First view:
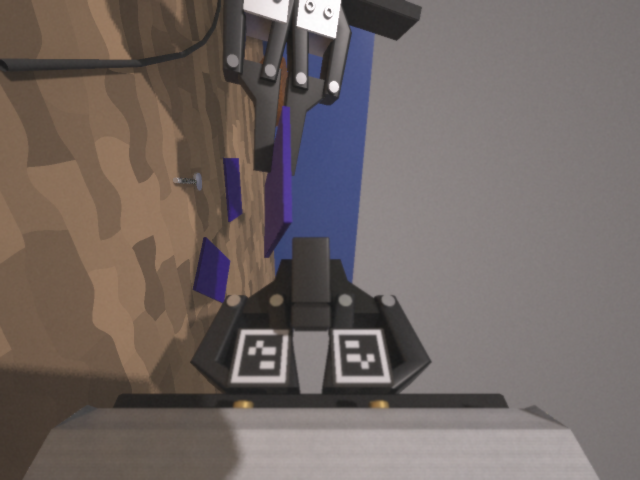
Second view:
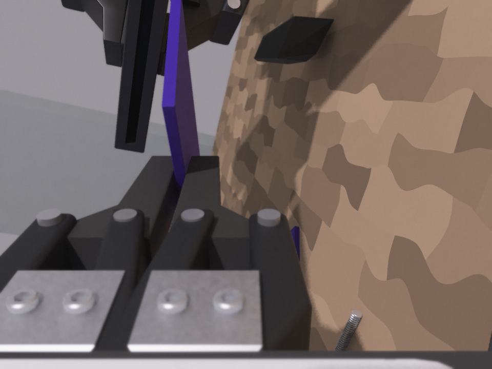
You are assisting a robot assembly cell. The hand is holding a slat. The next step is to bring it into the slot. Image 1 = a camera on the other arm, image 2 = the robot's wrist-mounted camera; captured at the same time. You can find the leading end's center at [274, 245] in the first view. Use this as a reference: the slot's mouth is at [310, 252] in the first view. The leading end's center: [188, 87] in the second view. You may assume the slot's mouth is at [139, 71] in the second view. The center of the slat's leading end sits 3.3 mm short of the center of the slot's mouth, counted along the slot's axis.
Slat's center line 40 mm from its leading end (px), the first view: [274, 165]
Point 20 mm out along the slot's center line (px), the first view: [310, 209]
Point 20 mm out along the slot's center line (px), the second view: [131, 109]
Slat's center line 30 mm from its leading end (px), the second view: [185, 155]
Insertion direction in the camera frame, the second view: [-0.04, -0.74, 0.67]
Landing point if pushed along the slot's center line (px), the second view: [188, 82]
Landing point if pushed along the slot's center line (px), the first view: [274, 252]
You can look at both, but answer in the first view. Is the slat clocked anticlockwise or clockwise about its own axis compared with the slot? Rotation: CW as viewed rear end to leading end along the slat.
Anticlockwise
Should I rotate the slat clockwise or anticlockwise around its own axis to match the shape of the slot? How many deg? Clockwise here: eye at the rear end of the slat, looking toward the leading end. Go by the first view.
Clockwise, 16°
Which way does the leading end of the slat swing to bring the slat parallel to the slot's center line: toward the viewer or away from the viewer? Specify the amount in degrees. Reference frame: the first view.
Away, 4°
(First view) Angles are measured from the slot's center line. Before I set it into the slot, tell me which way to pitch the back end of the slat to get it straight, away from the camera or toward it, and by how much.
Toward the camera by 4°
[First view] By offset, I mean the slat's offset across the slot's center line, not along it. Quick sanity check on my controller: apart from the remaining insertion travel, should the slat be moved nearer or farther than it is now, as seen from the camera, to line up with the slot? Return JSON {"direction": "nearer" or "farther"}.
{"direction": "nearer"}
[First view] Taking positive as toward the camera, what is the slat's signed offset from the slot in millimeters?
-1 mm
